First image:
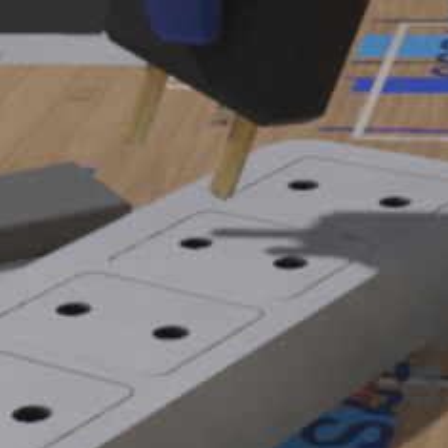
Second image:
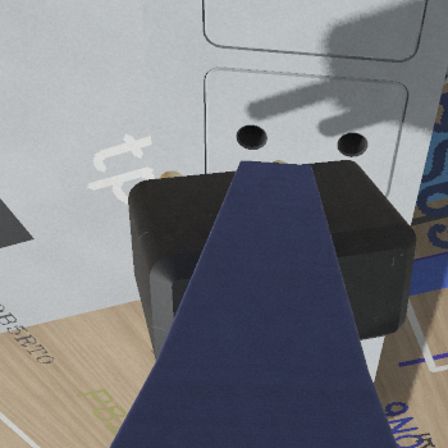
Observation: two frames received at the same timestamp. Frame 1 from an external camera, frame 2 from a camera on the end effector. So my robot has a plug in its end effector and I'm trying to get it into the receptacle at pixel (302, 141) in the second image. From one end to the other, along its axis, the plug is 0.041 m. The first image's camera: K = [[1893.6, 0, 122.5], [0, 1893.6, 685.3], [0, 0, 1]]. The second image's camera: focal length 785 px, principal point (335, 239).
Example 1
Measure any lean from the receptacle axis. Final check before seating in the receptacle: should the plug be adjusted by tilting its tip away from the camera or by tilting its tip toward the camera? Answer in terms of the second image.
It should be adjusted by tilting its tip 14° toward the camera.

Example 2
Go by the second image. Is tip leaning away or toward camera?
away

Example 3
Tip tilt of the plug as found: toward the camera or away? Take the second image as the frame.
As found, the tip is tilted 14° away from the camera.

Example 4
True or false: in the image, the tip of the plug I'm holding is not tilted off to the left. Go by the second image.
False

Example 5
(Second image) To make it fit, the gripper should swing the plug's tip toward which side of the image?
Right

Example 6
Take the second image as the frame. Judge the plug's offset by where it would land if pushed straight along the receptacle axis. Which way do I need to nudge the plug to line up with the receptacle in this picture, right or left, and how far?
Right, 13.5 mm
